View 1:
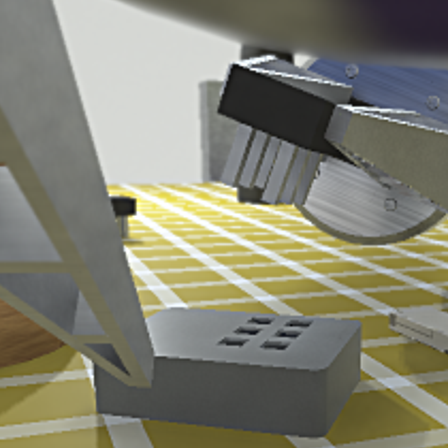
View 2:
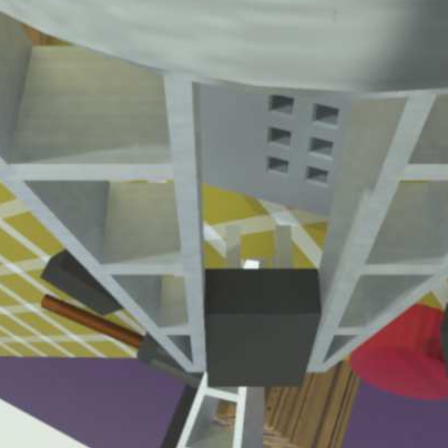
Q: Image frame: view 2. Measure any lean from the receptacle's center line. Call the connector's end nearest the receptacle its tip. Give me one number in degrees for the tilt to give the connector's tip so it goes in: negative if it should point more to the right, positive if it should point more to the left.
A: -19°
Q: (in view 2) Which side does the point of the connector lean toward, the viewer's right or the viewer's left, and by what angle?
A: The viewer's left, 19°
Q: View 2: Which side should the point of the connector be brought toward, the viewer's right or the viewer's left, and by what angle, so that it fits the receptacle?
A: The viewer's right, 19°
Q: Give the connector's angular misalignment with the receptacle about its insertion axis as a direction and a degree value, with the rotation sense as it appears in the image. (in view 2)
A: clockwise 2 deg
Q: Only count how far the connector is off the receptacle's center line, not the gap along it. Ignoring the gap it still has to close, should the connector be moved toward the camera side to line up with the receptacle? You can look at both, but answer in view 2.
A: Yes
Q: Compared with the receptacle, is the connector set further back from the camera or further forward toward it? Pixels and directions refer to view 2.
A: Further back
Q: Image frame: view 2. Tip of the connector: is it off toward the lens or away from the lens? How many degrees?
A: Away from the lens, 9°
